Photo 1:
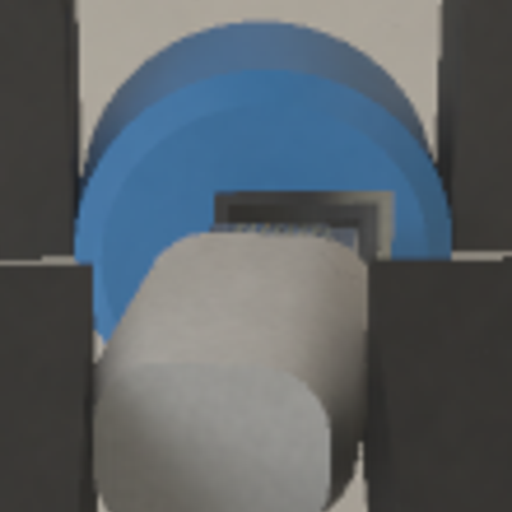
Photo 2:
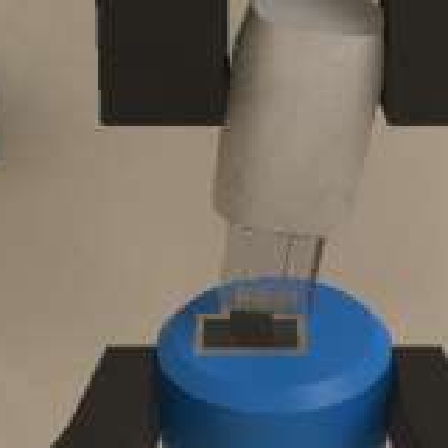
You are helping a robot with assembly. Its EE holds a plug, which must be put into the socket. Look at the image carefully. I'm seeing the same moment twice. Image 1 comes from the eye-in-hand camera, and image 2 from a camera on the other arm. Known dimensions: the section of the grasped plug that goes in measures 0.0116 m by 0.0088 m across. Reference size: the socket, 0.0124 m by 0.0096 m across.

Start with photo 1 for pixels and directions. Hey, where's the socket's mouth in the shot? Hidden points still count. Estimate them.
[303, 246]

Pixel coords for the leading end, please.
[285, 264]

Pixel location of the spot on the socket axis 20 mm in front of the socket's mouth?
[317, 349]

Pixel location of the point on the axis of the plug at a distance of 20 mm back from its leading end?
[254, 342]

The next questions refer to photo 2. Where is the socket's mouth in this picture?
[250, 333]

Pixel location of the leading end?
[263, 299]

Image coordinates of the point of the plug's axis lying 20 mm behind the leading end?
[287, 171]

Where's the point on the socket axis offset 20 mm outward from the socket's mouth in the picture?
[249, 199]

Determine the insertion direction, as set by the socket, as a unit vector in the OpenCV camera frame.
[0.00, 0.87, 0.50]

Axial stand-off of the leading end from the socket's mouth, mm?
6 mm

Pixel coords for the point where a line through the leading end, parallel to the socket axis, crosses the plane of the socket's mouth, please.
[263, 337]

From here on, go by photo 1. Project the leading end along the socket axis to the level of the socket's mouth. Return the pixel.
[282, 236]

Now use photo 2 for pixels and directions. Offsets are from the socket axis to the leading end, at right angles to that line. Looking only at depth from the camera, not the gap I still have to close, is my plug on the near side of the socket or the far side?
It's on the near side.

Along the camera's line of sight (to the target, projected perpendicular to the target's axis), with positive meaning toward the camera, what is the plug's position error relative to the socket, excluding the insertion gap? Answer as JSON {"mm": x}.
{"mm": 1}

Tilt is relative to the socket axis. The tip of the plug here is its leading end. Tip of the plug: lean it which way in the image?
Right

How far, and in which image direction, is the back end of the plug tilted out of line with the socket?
9° to the right

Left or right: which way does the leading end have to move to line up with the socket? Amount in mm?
2 mm left

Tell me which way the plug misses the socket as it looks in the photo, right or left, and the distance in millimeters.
Right, 2 millimeters

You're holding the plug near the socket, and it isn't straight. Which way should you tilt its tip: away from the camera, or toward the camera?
toward

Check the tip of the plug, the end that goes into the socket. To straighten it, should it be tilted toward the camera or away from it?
Toward the camera

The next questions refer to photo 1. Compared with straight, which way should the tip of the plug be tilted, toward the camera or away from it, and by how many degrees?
Toward the camera, 8°

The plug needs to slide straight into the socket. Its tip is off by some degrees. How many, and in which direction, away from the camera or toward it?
8 degrees, away from the camera.
